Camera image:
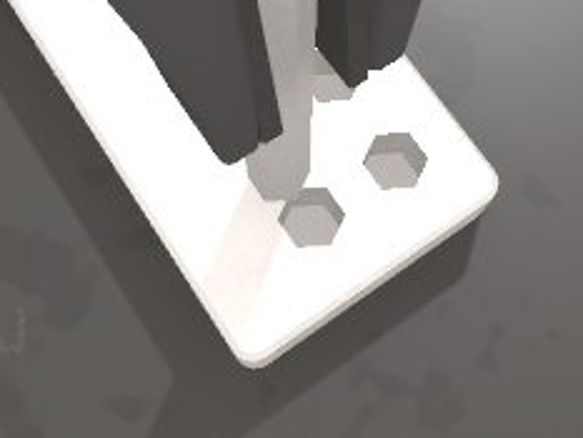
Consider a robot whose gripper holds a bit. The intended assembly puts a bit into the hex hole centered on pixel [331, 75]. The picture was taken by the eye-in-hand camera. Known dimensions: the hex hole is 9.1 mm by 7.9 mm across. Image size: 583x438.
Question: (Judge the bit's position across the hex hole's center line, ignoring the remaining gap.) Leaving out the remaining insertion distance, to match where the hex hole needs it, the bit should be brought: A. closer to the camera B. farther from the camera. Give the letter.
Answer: B
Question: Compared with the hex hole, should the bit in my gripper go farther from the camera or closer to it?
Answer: It should go farther from the camera.
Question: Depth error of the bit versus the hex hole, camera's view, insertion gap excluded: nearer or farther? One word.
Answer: nearer
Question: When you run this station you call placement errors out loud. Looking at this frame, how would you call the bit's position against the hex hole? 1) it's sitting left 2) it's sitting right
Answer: 1
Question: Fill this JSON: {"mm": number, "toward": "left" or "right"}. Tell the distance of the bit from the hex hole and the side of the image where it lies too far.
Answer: {"mm": 6.5, "toward": "left"}
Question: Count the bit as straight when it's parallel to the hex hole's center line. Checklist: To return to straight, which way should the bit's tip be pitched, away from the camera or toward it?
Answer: The tip should be pitched 2.8° away from the camera.
